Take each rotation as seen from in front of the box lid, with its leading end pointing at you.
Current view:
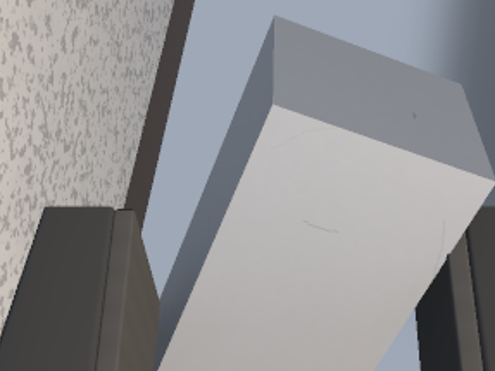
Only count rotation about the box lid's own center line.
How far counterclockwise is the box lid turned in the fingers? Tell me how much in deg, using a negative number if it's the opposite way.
21
